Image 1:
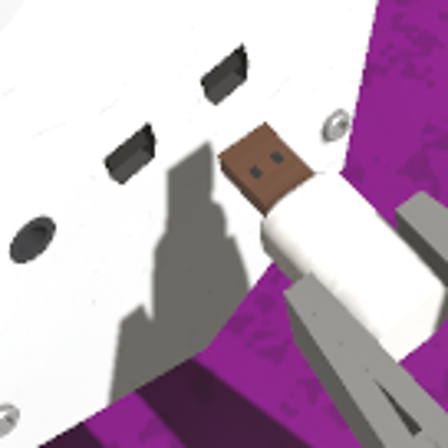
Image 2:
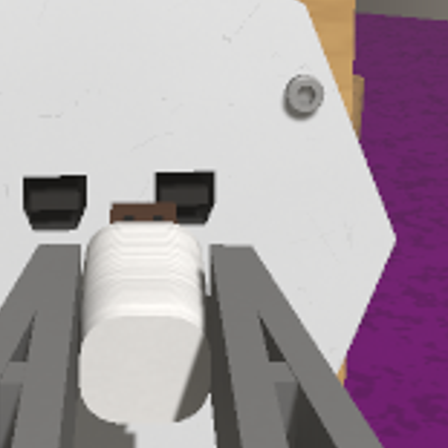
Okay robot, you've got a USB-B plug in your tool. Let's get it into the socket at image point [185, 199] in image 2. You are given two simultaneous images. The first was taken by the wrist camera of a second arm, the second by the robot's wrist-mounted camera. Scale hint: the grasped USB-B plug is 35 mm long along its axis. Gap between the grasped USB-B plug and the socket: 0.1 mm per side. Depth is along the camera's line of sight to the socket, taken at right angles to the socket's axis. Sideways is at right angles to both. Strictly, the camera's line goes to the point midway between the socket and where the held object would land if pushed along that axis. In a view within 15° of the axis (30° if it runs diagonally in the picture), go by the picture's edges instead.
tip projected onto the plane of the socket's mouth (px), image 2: (132, 203)
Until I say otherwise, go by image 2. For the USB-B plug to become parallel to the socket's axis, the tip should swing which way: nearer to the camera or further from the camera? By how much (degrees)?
further, 1°
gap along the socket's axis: 11 mm
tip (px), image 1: (243, 152)
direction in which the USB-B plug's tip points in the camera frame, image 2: [-0.04, -0.18, 0.98]
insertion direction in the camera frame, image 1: [-0.75, -0.53, 0.38]
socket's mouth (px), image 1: (226, 77)
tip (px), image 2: (142, 229)
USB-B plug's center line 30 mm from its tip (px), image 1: (385, 300)
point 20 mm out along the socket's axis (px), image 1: (328, 153)
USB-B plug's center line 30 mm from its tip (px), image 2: (144, 343)
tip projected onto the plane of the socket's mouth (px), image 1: (189, 110)
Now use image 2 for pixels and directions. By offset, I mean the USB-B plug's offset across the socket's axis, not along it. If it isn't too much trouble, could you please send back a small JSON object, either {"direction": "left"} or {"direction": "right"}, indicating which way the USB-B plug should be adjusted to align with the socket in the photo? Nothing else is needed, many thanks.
{"direction": "right"}
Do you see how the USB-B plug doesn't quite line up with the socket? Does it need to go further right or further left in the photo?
It needs to go further right.
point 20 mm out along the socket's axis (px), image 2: (211, 248)
